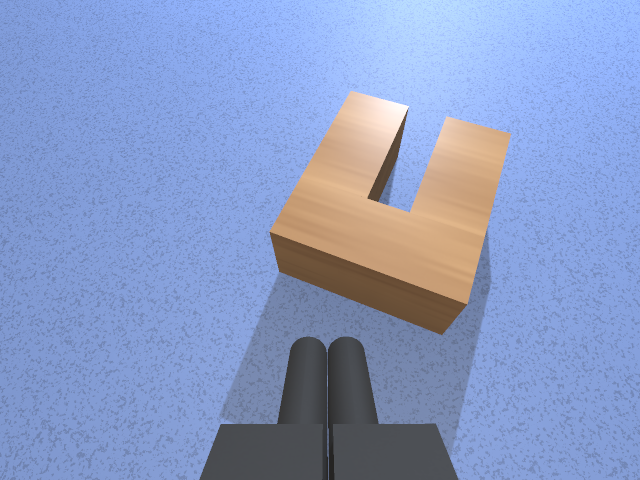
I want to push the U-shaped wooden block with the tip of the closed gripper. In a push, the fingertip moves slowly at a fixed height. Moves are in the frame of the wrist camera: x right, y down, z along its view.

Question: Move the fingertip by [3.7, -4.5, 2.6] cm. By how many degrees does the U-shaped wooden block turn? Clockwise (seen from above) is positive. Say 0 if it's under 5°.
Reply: -24

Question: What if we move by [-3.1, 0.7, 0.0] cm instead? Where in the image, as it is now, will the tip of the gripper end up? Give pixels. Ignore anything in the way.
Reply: [236, 389]

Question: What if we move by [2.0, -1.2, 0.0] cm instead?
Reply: [387, 331]

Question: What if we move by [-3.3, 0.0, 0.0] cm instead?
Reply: [228, 368]

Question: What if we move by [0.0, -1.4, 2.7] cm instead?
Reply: [326, 312]

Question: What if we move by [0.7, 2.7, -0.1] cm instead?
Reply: [349, 448]
